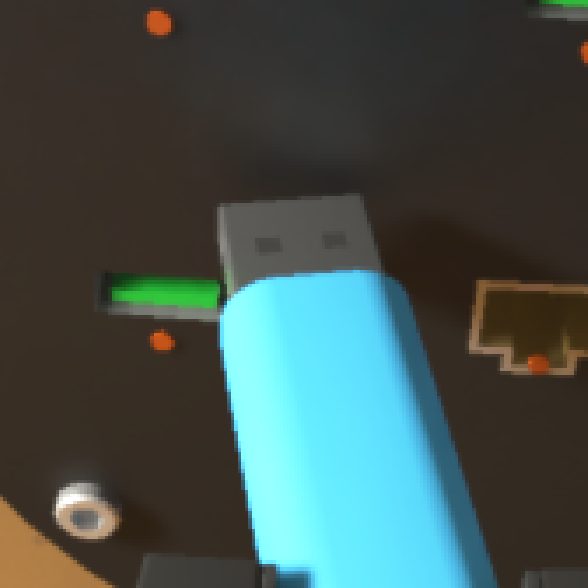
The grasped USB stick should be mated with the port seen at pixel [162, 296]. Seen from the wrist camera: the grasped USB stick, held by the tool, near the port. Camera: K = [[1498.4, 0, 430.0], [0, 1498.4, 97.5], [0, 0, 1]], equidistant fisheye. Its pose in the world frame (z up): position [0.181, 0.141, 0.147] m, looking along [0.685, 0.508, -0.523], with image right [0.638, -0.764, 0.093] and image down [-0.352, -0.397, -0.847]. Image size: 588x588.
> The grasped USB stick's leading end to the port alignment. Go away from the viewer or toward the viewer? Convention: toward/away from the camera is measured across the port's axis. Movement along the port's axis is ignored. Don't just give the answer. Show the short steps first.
Tip at (290, 218), port at (162, 296)
Gap along the axis ≈ 3.3 mm
Pushed straight in, it lands at (292, 195)
Its miss has a component of 119.6 px toward the viewer
Scale that way ≈ 9.03 px/mm
Offset = 119.6 / 9.03 = 13.2 mm
Answer: away
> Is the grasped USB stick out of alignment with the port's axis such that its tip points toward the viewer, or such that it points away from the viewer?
toward
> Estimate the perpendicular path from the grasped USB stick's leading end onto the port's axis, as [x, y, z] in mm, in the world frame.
[-7.4, 8.5, -12.2]
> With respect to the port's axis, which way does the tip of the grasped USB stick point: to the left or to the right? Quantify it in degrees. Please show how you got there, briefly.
Tip at (290, 218)
30 mm back along its center line: (357, 498)
If it were straight, that would be at (268, 480)
The difference has a component of 92.4 px to the right
At about 14.67 px/mm, that's 92.4 / 14.67 = 6.3 mm
Its rear end leans asin(6.3 / 30) = 12° that way, so its tip points to the left
Answer: 12° left
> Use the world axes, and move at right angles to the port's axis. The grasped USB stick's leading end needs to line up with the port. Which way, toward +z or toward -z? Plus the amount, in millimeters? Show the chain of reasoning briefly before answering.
Move to the right ≈ -10.0 mm, along [0.65, -0.75, -0.10]
Move away from the viewer ≈ 13.2 mm, along [-0.07, 0.08, -0.99]
z: -10.0 × -0.1 + 13.2 × -0.99 = -12.1 mm
Answer: 12.1 mm -z
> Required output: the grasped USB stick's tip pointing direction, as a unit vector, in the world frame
[0.60, 0.80, 0.06]
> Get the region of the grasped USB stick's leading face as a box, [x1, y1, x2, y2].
[218, 191, 363, 244]
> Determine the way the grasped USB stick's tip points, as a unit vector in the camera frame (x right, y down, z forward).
[-0.22, -0.58, 0.78]
